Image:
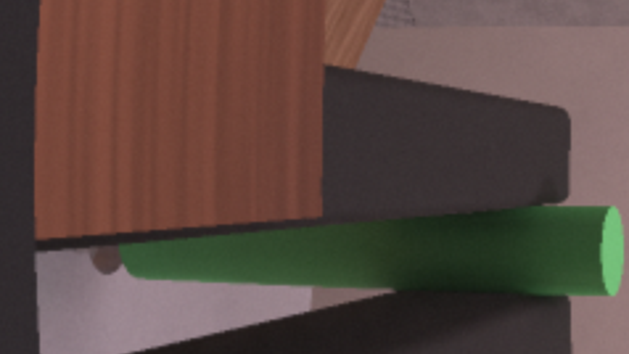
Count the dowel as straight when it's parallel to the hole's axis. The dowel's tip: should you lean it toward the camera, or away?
toward
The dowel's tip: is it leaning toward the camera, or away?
away
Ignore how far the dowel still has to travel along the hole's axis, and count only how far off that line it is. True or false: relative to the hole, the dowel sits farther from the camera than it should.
False
